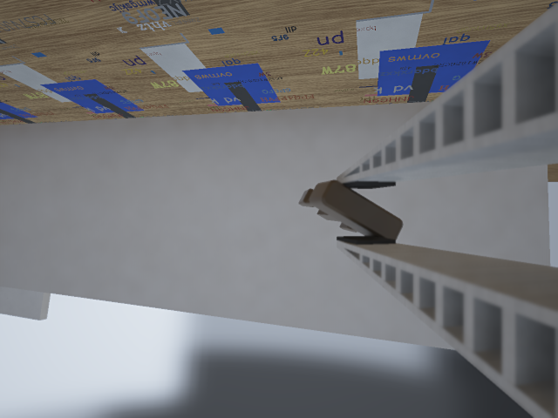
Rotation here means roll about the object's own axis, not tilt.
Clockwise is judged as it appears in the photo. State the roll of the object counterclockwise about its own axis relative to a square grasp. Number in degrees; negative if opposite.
-29

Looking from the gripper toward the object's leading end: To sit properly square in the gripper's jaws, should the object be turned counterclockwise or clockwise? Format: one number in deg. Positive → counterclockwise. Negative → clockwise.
29

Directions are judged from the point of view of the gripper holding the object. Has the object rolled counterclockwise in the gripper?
No

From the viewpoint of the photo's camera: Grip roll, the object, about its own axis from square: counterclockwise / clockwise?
Clockwise
